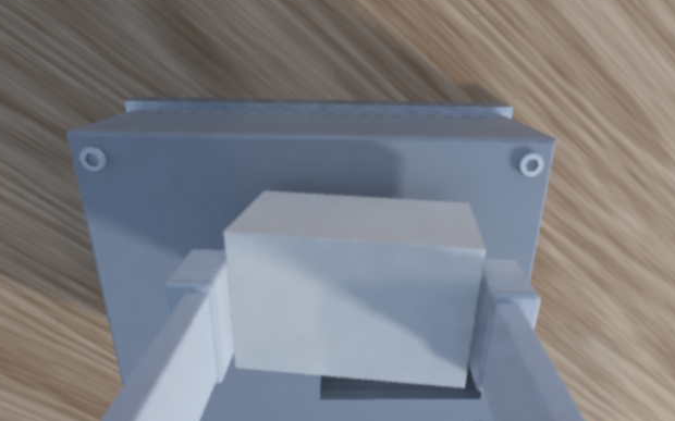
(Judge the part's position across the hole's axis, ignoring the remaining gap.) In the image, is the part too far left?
Yes

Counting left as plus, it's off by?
6.0 mm

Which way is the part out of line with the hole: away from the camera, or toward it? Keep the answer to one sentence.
It is out of line toward the camera.

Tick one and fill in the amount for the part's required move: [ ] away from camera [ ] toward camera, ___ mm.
Away from camera, 33.2 mm

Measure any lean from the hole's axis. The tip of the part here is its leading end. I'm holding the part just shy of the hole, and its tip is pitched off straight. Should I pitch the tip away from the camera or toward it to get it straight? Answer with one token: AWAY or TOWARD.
TOWARD

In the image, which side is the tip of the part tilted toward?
Right

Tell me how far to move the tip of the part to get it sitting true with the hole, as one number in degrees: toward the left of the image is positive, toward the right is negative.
7.3°

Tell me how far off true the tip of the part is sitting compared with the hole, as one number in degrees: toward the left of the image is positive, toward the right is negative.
-7.3°
